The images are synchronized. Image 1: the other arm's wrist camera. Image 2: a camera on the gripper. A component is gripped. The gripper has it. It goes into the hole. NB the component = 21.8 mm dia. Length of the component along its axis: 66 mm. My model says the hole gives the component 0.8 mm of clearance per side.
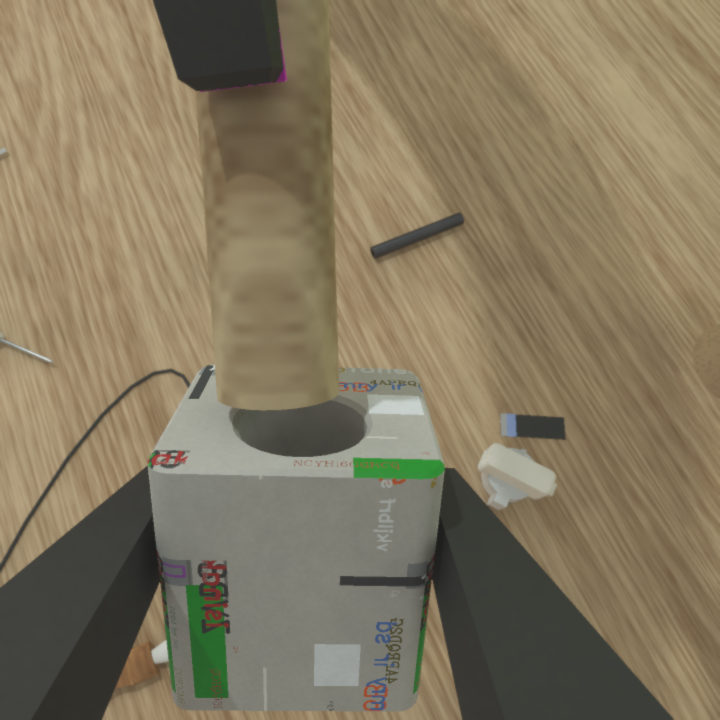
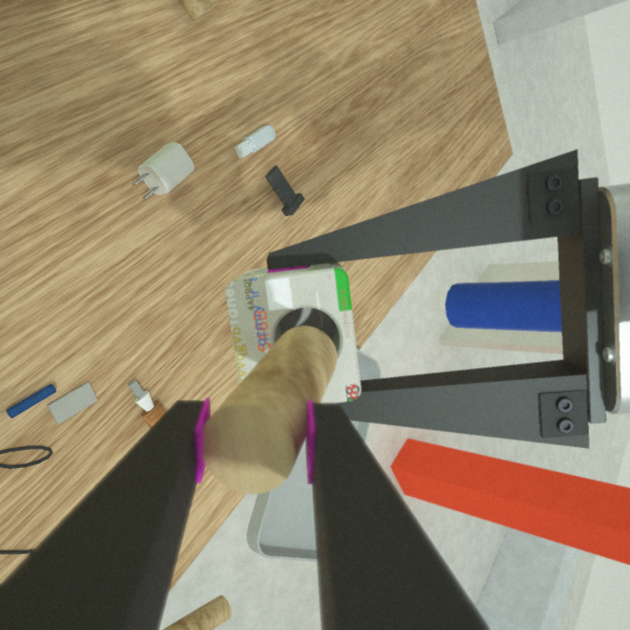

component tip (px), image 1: (278, 393)
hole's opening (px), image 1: (303, 420)
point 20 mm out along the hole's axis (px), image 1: (304, 315)
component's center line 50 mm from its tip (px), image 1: (264, 97)
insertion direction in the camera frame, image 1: [-0.05, 0.93, 0.38]
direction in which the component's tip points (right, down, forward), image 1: [0.02, 0.98, 0.20]
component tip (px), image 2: (305, 356)
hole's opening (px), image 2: (306, 340)
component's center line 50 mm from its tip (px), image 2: (266, 419)
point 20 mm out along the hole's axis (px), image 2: (305, 354)
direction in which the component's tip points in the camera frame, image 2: [0.18, -0.24, 0.95]
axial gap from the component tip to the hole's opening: 4.9 mm
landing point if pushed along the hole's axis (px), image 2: (306, 353)
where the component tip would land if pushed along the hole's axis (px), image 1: (279, 417)
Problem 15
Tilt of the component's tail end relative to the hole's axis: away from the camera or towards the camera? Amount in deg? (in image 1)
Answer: away, 11°
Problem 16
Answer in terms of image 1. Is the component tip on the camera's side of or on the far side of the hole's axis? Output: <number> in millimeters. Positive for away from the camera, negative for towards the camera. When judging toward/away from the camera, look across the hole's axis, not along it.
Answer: 1.2
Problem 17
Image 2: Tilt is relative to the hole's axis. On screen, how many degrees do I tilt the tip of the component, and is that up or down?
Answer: 5°, down
